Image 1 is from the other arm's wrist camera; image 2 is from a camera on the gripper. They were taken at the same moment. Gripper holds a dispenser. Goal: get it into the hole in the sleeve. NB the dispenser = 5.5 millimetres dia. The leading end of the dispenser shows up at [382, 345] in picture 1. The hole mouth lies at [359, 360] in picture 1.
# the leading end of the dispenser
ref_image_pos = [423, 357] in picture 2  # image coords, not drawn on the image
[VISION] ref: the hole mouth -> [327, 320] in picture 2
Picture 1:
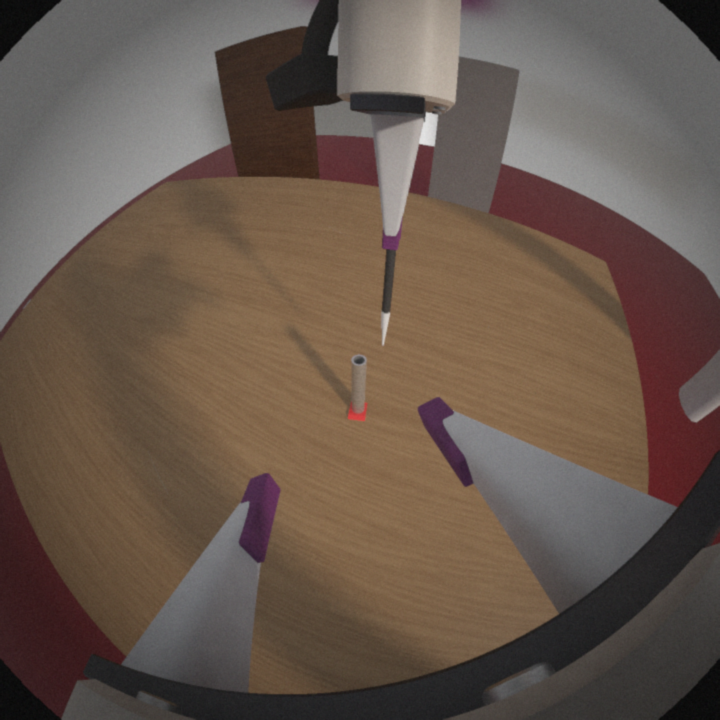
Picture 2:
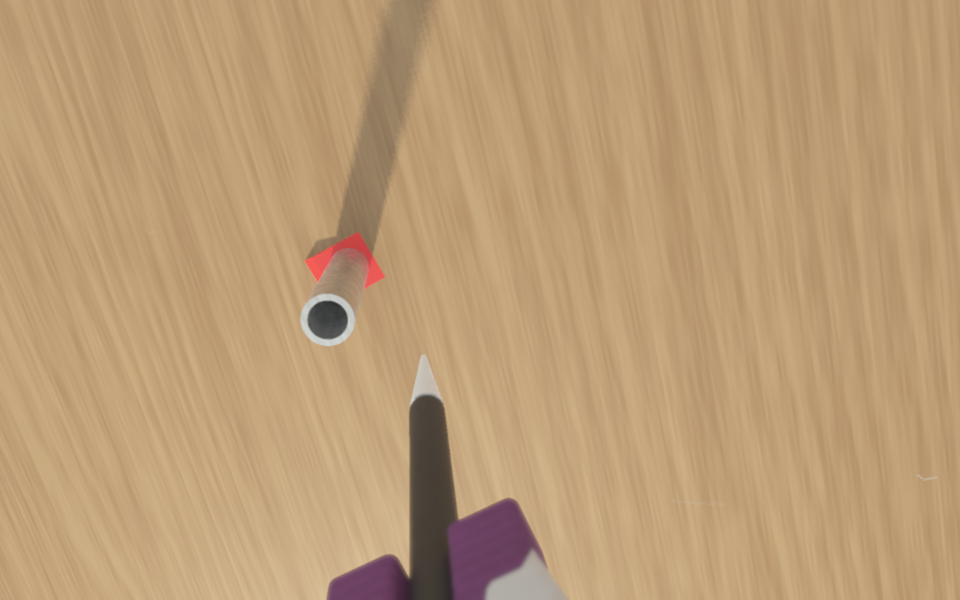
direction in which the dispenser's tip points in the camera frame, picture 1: [-0.02, 0.69, 0.72]
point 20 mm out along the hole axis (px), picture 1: [359, 338]
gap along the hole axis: 4 mm
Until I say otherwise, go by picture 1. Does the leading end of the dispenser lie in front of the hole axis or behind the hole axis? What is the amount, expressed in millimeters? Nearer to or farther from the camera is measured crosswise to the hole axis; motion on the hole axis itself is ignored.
12 mm behind
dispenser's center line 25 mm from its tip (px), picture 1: [385, 316]
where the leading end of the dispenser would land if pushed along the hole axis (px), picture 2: [423, 351]
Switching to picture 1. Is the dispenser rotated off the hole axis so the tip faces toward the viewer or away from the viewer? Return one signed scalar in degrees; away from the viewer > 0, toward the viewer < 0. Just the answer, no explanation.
0
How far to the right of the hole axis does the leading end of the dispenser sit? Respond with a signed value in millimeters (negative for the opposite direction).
+16
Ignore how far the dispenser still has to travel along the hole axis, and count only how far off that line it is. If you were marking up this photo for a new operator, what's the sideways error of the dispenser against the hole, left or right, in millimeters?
Right, 16 mm
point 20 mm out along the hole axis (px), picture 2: [316, 348]
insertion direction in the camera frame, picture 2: [-0.09, -0.22, 0.97]
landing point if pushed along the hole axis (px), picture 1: [382, 349]
